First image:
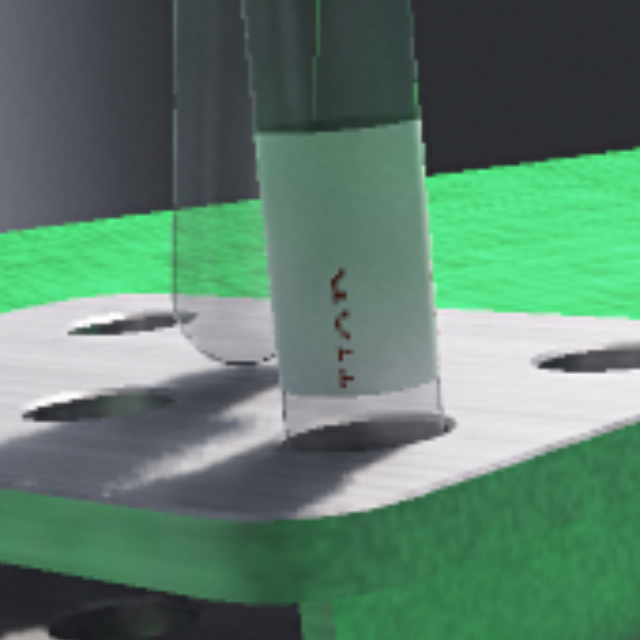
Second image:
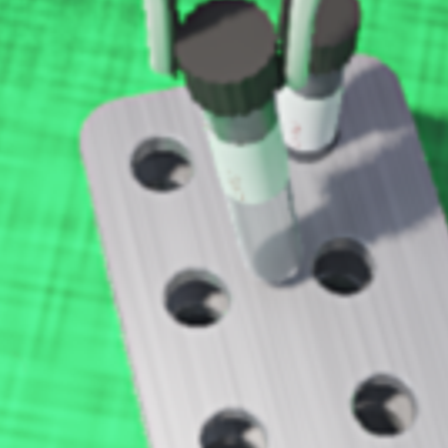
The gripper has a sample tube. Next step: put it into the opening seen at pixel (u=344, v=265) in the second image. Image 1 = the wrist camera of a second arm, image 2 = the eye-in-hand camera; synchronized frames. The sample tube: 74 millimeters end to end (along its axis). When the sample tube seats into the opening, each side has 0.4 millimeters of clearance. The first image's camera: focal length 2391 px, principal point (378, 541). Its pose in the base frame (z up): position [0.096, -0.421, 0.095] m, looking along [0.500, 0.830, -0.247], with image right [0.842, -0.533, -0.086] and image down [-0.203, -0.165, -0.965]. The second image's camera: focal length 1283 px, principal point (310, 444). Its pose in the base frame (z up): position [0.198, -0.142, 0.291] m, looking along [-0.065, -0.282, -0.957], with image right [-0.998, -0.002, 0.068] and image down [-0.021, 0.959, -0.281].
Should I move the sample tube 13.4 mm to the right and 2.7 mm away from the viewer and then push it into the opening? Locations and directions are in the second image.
No. Swing the sample tube's tail end 8 degrees to the right, pivoting on its leading end. Then make that move, and push it straight in.
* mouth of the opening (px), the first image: (97, 403)
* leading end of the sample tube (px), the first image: (239, 364)
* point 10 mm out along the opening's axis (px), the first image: (83, 280)
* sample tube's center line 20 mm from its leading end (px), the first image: (244, 122)
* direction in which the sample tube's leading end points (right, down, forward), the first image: [-0.03, 0.98, 0.19]
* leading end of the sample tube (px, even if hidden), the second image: (275, 264)
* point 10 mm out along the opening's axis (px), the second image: (349, 243)
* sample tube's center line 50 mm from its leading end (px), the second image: (245, 130)
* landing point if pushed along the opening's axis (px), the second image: (274, 266)
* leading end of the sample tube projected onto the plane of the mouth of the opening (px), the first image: (240, 374)
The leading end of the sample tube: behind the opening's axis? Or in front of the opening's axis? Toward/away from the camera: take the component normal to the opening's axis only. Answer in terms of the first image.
behind
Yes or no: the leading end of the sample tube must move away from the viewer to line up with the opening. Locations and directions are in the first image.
no
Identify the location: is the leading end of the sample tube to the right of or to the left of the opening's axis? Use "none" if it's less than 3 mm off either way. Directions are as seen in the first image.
right
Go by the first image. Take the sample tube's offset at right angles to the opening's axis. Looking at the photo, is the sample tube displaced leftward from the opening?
No
